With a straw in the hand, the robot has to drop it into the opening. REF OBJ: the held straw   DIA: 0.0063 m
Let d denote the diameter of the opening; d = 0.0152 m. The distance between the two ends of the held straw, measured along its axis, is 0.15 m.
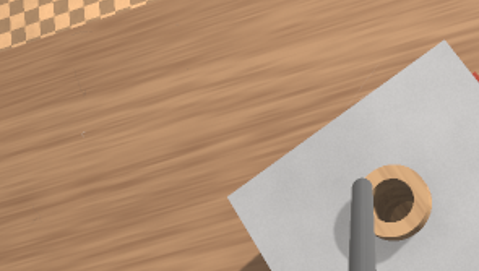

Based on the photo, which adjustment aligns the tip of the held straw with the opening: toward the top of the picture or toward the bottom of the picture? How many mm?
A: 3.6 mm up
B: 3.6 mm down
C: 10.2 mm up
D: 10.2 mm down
A
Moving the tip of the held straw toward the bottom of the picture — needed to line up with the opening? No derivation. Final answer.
no
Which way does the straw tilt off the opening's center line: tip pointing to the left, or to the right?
left
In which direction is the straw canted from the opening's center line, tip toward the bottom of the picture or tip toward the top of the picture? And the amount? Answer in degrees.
31 deg up
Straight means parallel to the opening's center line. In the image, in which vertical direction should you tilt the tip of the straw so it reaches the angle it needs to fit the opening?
Down
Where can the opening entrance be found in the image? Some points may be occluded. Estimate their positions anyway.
(391, 200)
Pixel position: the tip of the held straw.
(362, 188)
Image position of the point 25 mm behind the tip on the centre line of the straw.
(362, 212)
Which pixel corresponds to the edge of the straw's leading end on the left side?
(351, 189)
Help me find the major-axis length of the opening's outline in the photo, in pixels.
46
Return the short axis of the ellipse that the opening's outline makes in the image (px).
43
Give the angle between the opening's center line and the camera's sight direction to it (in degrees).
20
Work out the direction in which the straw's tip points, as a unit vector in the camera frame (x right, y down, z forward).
[0.00, -0.26, 0.97]
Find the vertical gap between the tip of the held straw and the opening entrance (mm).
29.3
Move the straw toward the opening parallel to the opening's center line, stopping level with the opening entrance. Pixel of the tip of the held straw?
(385, 211)
